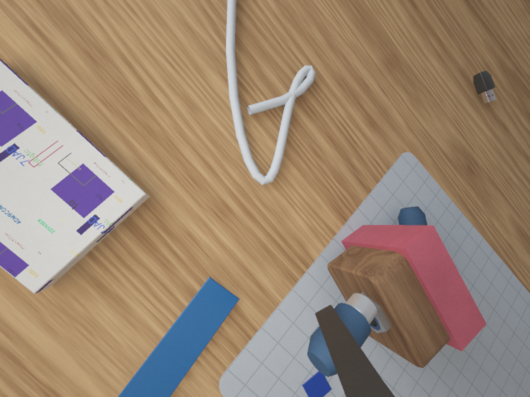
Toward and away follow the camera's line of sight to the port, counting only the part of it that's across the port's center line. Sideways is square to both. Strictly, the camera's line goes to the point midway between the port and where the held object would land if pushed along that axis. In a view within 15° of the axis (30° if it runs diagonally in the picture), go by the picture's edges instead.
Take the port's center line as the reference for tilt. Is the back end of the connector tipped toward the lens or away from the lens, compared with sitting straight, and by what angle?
Toward the lens, 12°

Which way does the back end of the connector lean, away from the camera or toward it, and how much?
Toward the camera, 12 degrees.

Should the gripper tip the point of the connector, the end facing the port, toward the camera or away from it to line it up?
Toward the camera

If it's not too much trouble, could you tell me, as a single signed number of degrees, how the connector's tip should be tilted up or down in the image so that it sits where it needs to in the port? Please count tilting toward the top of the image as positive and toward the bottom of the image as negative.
-9°

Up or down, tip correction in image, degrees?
Down 9°

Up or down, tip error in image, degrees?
Up 9°

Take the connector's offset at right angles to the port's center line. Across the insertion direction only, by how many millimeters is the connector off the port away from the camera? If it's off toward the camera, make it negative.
-22 mm

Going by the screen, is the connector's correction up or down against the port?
The correction is down on the screen.

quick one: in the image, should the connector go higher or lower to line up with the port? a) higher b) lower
b
